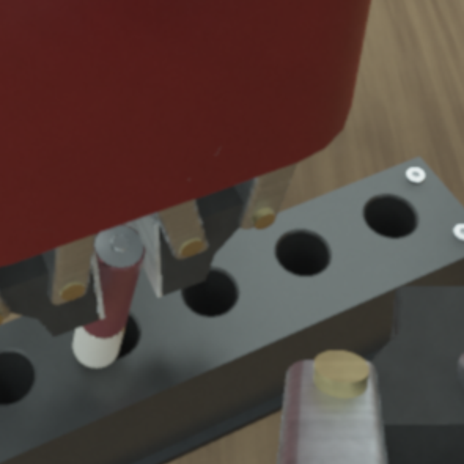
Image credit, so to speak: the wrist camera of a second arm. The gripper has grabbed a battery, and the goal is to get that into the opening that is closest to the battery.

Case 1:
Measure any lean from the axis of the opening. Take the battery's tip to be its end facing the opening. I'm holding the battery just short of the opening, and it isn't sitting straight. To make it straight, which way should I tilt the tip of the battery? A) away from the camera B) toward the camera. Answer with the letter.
B

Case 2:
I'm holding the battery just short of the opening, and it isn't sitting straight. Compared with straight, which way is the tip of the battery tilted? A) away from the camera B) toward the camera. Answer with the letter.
A

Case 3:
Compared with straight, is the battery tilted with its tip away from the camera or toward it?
It's tilted with its tip away from the camera.

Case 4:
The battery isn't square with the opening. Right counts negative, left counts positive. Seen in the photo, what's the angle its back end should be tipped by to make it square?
10°

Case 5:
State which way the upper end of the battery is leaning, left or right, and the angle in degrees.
Right, 10 degrees

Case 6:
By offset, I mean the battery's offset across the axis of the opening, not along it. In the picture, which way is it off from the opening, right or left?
left

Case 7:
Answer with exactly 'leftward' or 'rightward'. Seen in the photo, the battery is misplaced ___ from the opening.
leftward

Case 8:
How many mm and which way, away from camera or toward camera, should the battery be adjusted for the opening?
3.5 mm away from the camera.

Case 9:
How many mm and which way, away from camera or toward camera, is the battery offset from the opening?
3.5 mm toward the camera.
